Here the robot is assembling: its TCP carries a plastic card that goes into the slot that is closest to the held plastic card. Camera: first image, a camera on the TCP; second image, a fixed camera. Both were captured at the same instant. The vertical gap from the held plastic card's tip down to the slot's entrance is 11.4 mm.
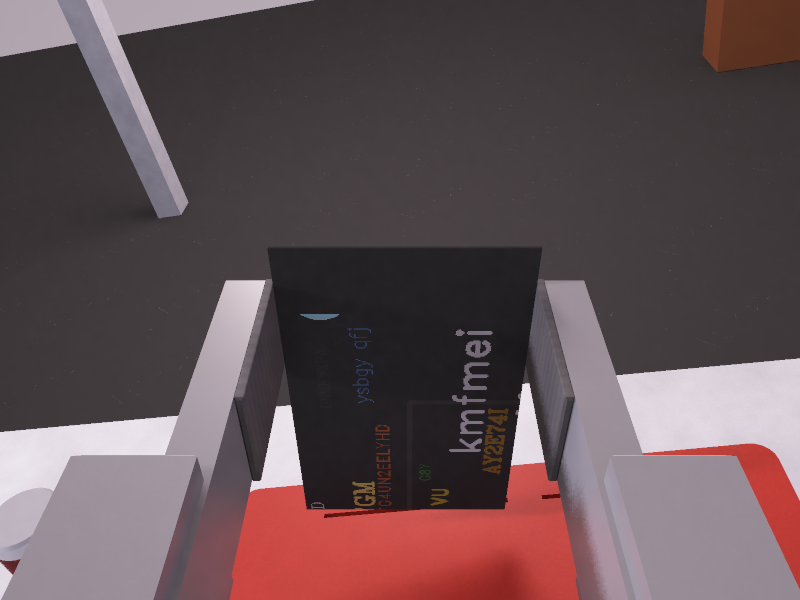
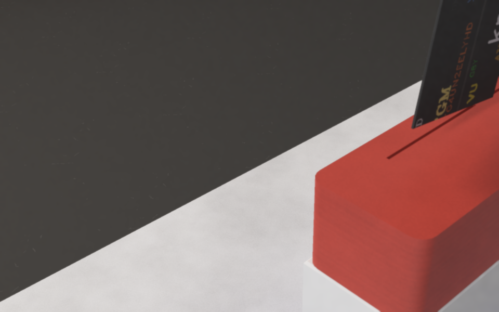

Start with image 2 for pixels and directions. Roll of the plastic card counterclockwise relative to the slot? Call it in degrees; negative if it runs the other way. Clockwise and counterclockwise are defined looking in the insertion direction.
+1

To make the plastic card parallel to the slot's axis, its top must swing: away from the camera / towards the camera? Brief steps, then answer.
If it were straight, the plastic card would be seen about 60° from end-on
It's seen about 69° from end-on
Its top leans 69 - 60 = 9° away from the camera, so its bottom points towards the camera
=> Towards

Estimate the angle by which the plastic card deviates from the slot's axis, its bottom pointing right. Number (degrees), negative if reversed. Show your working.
Bottom at x=454, y=112
30 mm back along its center line: x=474, y=32
If it were straight, that would be at x=465, y=36
The difference has a component of 8.5 px right
At about 3.03 px/mm, that's 8.5 / 3.03 = 2.8 mm
Its top leans asin(2.8 / 30) = 5° that way, so its bottom points left
=> -5

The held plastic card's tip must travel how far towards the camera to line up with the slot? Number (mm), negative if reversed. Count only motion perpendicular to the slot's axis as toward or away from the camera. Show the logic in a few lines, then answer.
Image 2: bottom at x=454, y=112, slot at x=433, y=130
Image 1: bottom at x=405, y=508, slot at x=414, y=508
Let g be the gap along the axis, d the offset away from image 2's camera, and s the offset to the right in image 2
s ≈ 6.6 mm
In image 2 it looks 7.4 mm out along the axis: 0.85 g + 0.52 d - 0.01 s = 7.4
In image 1 it looks -2.3 mm across the axis (right is positive): 0.96 d + 0.29 s = -2.3
Solving: g = 11.5 mm, d = -4.4 mm
=> -4.4
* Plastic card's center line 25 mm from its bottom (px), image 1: x=405, y=448
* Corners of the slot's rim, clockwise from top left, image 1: x=327, y=513, x=504, y=498, x=504, y=502, x=327, y=517
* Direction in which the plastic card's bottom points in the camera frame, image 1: [0.00, 0.79, 0.61]
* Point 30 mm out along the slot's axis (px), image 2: x=443, y=58
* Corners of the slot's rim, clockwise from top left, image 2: x=387, y=156, x=471, y=104, x=474, y=106, x=390, y=158
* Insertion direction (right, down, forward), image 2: [0.02, 0.83, 0.56]
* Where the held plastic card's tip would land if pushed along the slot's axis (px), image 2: x=450, y=138
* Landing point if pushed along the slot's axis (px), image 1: x=412, y=532
